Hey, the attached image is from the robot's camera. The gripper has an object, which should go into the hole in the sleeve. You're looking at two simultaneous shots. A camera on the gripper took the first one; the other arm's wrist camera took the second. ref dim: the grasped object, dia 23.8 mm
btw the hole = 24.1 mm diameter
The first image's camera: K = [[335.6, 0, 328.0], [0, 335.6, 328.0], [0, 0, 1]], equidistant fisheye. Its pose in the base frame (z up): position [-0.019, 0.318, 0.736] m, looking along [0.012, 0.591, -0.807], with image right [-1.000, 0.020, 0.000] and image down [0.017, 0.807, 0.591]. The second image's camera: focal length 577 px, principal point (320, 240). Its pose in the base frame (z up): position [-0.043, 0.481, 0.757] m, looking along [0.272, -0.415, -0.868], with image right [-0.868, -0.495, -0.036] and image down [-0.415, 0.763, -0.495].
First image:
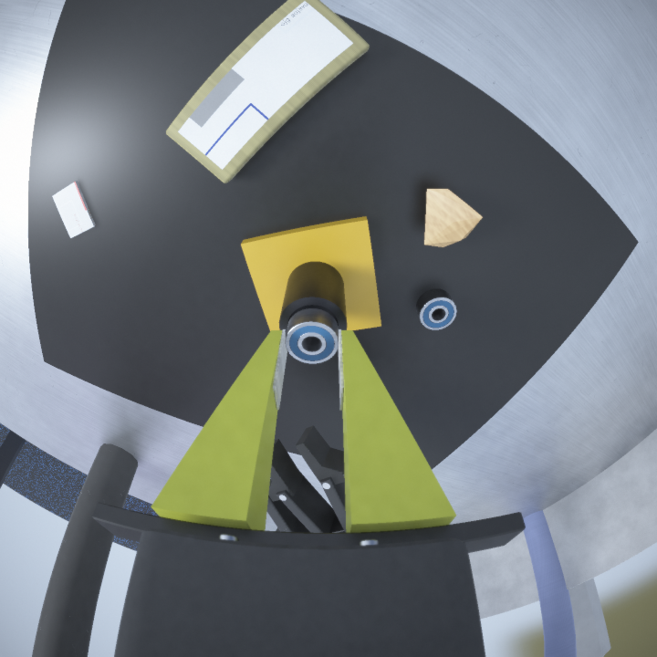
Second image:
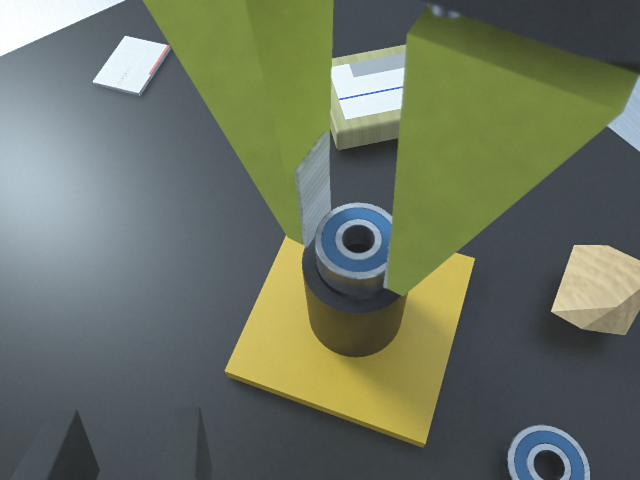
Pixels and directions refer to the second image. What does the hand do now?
It's lined up and straight, so guide it straight in.
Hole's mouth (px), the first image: (312, 326)
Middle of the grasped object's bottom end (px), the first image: (312, 329)
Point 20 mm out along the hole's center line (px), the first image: (311, 354)
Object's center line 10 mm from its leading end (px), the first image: (311, 343)
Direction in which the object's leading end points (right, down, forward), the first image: [0.00, -0.59, 0.81]
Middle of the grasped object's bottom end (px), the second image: (357, 257)
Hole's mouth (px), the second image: (357, 261)
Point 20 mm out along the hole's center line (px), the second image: (359, 226)
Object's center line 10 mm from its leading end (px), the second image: (358, 240)
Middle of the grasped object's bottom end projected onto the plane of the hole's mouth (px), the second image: (357, 261)
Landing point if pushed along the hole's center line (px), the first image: (312, 326)
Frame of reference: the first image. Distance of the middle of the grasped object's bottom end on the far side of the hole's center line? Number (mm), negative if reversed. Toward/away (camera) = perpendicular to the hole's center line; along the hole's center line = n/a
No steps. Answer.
0.0
